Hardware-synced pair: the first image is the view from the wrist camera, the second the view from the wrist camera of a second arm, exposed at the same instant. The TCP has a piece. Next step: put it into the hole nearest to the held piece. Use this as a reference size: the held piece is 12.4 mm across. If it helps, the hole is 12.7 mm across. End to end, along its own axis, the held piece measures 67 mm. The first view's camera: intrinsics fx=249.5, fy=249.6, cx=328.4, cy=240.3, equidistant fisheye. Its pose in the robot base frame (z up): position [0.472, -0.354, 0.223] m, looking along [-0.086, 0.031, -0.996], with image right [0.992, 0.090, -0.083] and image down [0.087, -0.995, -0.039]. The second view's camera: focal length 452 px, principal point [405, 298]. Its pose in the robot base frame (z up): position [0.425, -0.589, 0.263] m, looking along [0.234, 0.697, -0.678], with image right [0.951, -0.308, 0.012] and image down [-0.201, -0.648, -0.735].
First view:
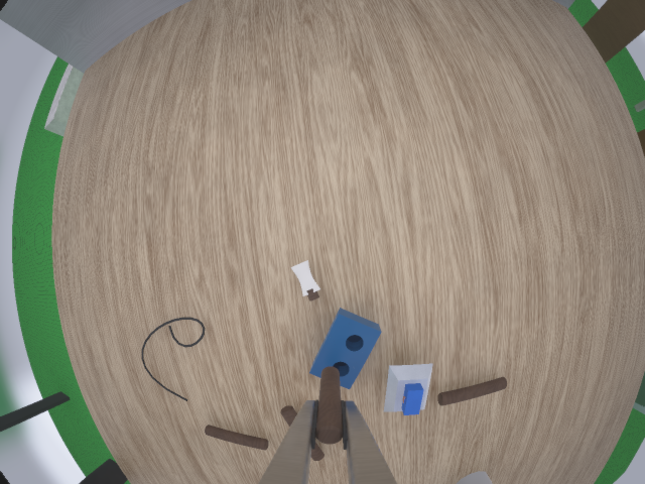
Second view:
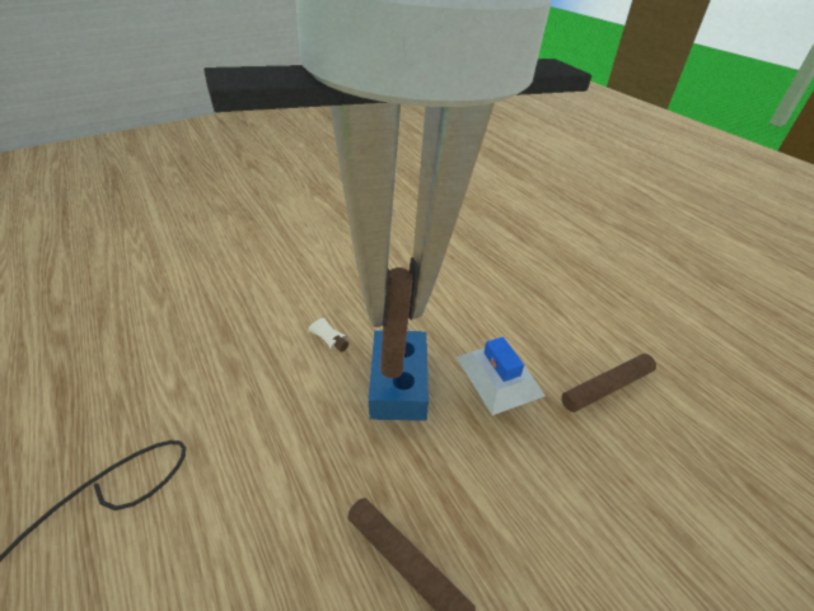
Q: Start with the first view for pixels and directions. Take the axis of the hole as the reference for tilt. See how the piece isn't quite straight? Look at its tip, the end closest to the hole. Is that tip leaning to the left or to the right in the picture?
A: Left
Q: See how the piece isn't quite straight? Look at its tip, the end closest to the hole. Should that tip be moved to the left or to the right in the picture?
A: Right
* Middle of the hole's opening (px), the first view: [340, 369]
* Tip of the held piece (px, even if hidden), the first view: [330, 373]
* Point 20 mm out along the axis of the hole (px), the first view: [339, 382]
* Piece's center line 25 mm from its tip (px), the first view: [330, 391]
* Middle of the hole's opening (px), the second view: [403, 380]
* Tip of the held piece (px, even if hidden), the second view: [391, 370]
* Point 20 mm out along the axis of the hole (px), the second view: [404, 358]
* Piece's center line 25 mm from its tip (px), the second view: [394, 339]
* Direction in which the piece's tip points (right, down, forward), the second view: [-0.07, 0.76, 0.65]
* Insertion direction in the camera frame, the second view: [-0.01, 0.73, 0.68]
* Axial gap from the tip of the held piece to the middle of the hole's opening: 10 mm
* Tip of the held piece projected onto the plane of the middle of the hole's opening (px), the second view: [391, 382]
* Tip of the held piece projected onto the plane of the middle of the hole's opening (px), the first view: [331, 366]
